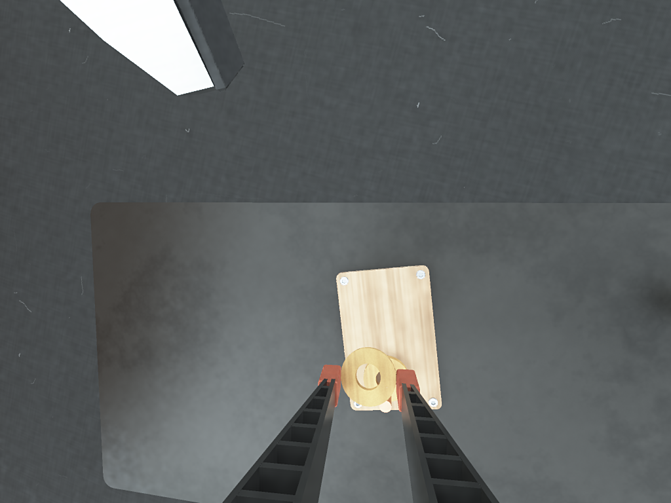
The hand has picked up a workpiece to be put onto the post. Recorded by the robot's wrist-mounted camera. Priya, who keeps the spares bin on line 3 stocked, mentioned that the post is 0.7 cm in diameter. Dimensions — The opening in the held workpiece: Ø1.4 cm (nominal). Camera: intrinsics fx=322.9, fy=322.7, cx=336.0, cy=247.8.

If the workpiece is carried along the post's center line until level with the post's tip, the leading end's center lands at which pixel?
(369, 372)
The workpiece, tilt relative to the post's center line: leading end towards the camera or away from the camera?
Away
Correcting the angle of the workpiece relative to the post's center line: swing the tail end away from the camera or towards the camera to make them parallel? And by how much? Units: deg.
13° away
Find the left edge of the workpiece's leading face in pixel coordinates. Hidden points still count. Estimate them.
(342, 370)
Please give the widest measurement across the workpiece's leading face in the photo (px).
58
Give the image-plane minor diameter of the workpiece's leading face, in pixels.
53
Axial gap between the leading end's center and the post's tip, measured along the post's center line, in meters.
0.0037 m
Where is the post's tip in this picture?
(385, 406)
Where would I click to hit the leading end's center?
(368, 375)
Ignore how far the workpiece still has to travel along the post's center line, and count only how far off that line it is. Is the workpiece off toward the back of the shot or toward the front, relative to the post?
Toward the front
